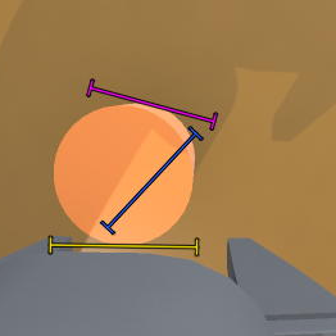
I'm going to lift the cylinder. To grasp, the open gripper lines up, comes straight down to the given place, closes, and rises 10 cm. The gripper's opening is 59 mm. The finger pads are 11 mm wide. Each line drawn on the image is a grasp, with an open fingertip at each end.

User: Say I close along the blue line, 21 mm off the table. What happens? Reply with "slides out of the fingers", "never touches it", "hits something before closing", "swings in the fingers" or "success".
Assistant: success
